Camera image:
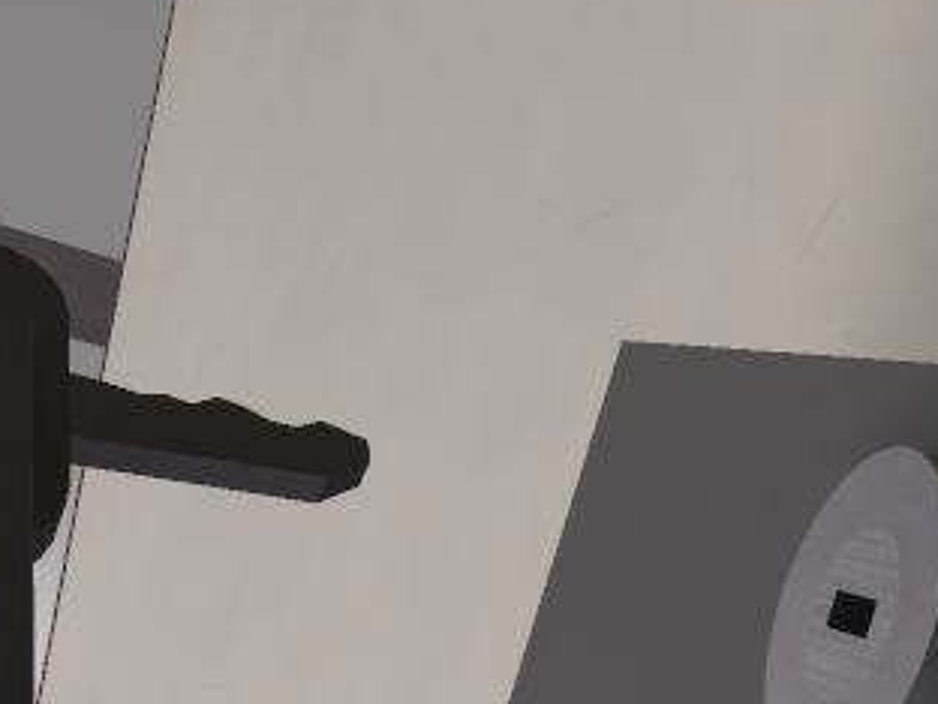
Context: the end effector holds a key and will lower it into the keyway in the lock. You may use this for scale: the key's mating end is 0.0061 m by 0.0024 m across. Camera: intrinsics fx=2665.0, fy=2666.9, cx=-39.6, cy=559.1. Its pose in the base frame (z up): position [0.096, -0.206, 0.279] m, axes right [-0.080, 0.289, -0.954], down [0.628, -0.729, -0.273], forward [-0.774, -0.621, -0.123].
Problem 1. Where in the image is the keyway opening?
(851, 614)
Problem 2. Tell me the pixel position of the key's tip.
(363, 463)
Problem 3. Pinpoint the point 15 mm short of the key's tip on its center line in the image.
(136, 426)
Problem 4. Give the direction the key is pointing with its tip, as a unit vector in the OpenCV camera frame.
[0.98, 0.15, 0.14]
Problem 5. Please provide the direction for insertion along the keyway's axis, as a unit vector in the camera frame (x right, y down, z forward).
[0.95, 0.27, 0.12]
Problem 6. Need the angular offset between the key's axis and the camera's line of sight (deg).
74
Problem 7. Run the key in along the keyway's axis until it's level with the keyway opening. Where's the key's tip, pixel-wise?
(861, 611)
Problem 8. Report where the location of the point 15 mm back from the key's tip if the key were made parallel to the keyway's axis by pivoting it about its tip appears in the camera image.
(142, 397)
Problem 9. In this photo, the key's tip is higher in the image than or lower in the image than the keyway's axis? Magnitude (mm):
0 mm
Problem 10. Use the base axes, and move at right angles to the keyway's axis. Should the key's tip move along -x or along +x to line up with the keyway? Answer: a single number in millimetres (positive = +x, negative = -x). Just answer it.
-1
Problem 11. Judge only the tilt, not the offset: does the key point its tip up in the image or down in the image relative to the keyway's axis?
up
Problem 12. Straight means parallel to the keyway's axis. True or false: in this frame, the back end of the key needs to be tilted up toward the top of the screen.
True
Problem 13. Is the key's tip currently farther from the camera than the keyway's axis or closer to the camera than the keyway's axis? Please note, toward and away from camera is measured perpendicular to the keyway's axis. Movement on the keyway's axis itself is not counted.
closer
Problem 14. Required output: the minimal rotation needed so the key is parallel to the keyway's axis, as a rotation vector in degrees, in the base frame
[-5, -5, 0]
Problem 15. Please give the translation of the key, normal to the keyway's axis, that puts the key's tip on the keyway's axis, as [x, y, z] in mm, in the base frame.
[-0.8, -1.0, 0.0]
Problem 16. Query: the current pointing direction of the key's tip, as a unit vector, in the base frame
[-0.09, 0.09, -0.99]
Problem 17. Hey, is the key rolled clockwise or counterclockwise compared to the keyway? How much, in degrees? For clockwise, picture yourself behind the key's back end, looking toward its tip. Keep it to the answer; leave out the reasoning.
42 deg clockwise
